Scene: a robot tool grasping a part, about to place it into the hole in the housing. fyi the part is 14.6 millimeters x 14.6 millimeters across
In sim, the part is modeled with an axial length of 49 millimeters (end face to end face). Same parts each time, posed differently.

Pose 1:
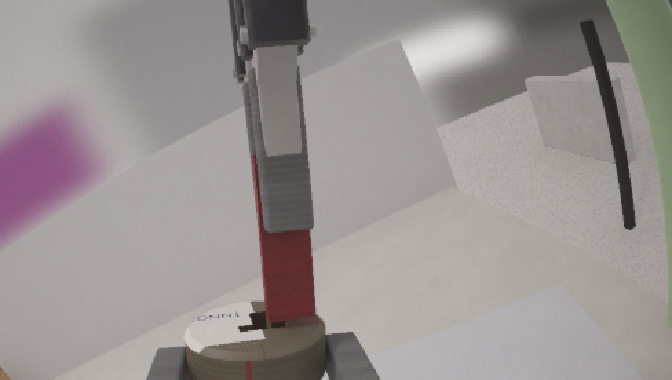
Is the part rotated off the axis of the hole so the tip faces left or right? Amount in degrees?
1° right
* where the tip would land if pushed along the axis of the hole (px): (288, 319)
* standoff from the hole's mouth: 0.0018 m

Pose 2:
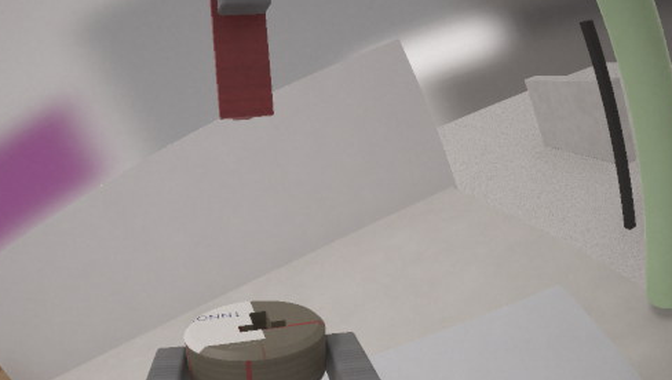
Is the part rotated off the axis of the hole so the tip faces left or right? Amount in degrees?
0°
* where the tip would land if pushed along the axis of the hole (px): (260, 320)
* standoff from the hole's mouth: 0.0621 m

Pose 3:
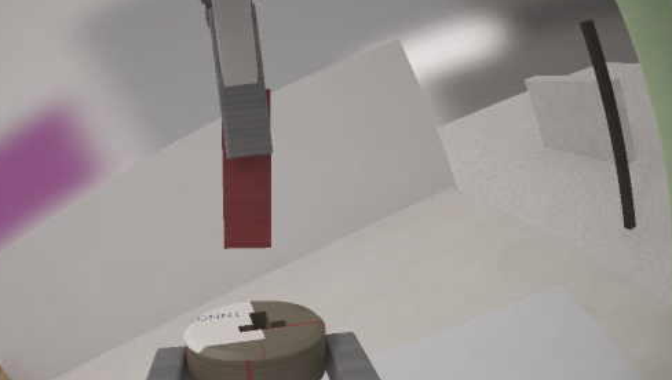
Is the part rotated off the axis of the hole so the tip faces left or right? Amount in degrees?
4° left
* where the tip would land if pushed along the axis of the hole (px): (252, 309)
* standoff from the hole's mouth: 0.0224 m

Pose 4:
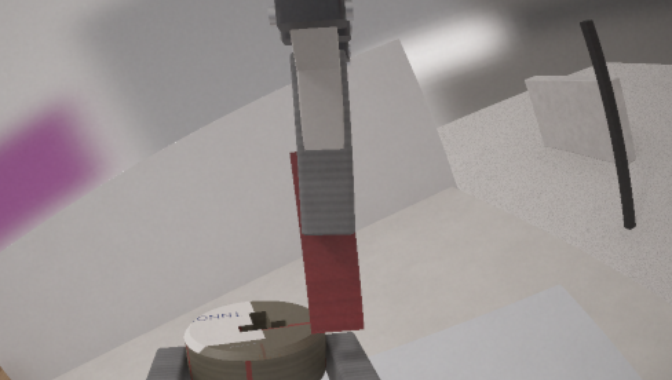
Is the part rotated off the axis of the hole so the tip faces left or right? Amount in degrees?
4° right
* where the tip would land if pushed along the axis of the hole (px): (338, 333)
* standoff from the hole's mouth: 0.0027 m

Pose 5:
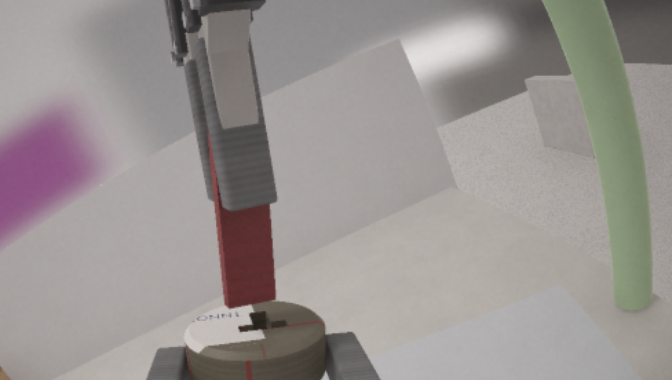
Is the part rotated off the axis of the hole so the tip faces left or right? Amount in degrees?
0°
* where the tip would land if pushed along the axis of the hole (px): (247, 325)
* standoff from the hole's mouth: 0.0093 m

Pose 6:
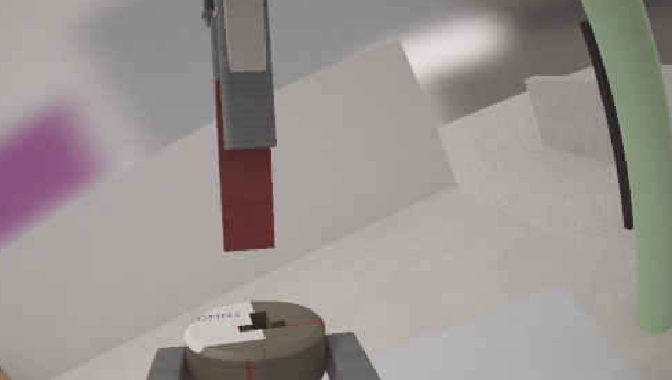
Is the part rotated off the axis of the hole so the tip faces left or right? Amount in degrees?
2° left
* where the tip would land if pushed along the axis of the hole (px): (253, 319)
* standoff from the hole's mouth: 0.0241 m

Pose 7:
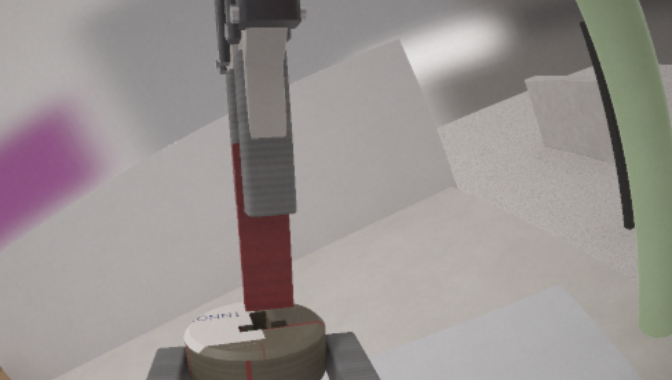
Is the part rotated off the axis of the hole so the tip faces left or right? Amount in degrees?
0°
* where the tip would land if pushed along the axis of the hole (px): (267, 319)
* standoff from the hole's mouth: 0.0058 m

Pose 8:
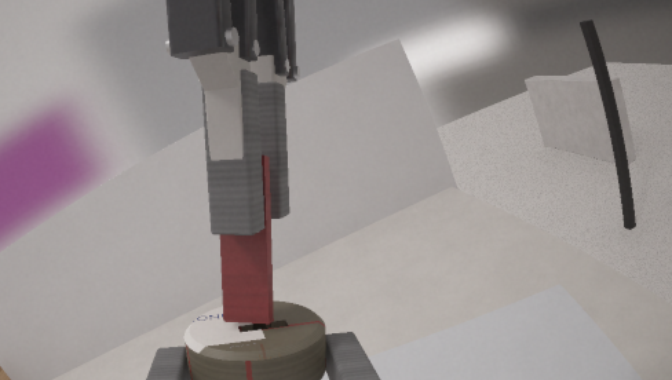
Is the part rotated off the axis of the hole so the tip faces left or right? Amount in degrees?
3° left
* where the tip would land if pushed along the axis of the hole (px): (254, 321)
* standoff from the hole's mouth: 0.0014 m
